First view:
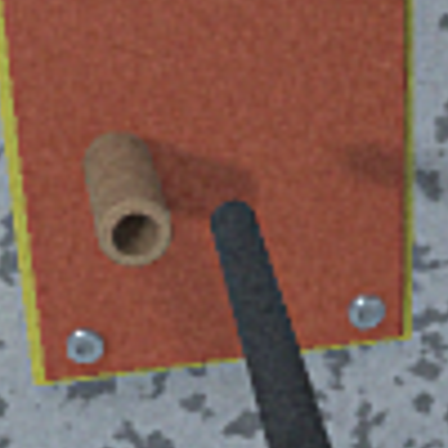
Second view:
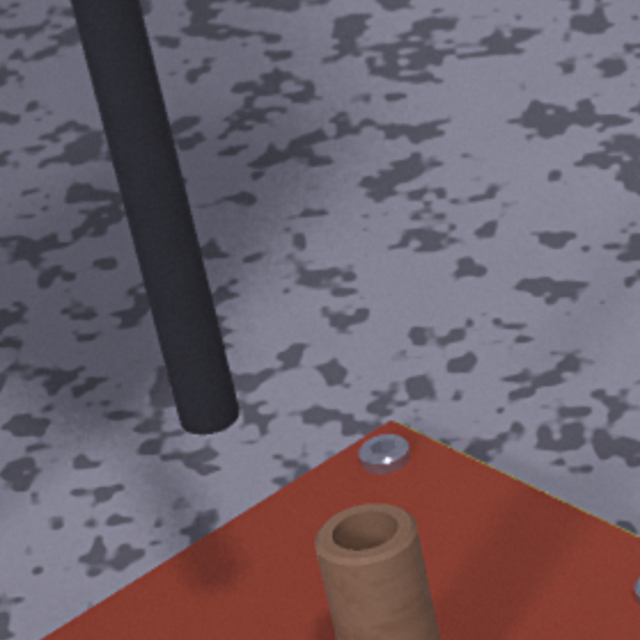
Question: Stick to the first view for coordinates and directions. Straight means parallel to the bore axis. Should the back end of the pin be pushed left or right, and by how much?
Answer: Right, 2.2°
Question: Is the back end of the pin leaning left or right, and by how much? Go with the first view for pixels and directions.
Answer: Left, 2.2°
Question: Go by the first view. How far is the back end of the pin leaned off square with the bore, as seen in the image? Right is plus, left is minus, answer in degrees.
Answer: -2.2°
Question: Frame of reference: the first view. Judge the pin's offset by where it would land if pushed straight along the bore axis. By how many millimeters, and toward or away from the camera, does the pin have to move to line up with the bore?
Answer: 3.8 mm away from the camera.
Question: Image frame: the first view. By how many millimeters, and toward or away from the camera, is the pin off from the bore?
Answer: 3.8 mm toward the camera.
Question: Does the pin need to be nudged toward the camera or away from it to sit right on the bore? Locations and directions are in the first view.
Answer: Away from it
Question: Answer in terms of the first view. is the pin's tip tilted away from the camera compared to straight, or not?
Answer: yes
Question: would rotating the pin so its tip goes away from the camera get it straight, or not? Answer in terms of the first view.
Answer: no
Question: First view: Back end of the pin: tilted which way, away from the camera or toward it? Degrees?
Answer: Toward the camera, 2.5°
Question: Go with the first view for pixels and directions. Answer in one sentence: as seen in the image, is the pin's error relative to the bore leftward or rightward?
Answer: Its error is rightward.
